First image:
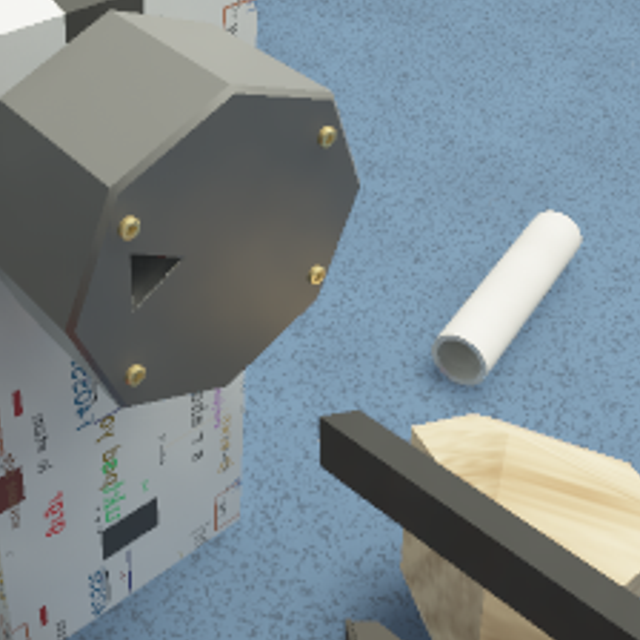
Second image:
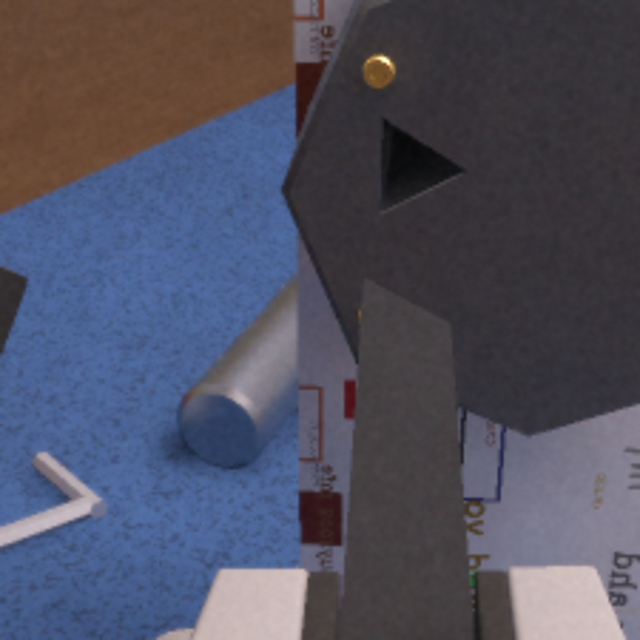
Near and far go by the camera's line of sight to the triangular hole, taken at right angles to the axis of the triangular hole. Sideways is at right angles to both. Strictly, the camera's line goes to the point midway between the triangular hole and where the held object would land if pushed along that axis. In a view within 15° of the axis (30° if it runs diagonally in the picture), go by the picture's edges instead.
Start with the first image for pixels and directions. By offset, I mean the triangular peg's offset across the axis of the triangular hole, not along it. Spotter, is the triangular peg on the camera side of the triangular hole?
No
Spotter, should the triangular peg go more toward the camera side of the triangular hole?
Yes
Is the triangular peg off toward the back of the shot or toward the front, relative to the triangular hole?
Toward the back
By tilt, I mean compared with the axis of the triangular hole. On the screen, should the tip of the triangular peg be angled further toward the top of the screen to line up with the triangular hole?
Yes
